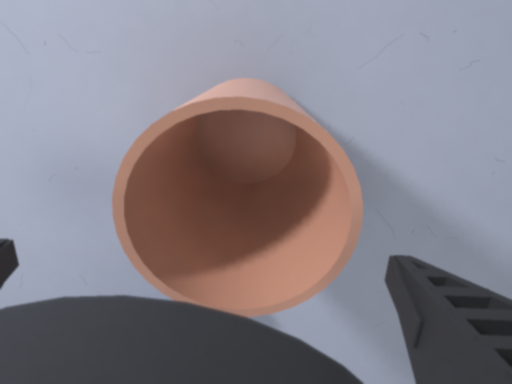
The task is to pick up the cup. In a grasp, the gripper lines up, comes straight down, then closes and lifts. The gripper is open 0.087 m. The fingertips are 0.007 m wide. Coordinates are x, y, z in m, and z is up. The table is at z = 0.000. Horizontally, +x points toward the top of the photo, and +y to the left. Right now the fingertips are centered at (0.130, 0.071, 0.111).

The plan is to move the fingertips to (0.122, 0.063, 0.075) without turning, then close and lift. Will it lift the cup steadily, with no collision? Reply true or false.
true
